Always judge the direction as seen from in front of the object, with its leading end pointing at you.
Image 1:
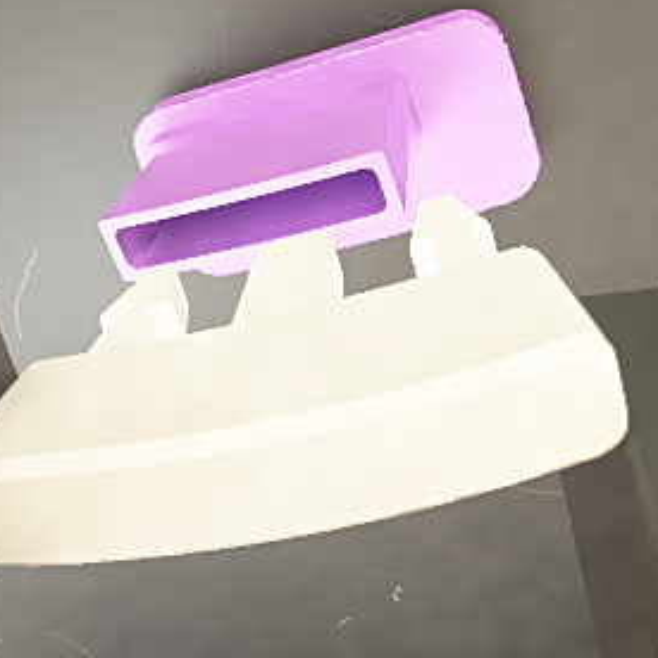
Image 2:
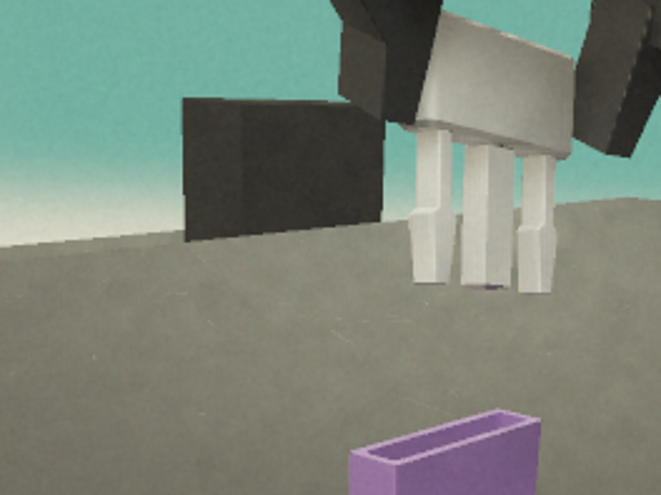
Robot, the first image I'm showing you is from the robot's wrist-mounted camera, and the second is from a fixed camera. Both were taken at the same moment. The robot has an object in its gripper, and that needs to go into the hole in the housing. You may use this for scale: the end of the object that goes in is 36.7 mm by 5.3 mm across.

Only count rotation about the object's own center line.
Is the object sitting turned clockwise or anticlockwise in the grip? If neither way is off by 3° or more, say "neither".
Clockwise
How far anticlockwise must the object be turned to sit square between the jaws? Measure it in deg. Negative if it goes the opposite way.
+15
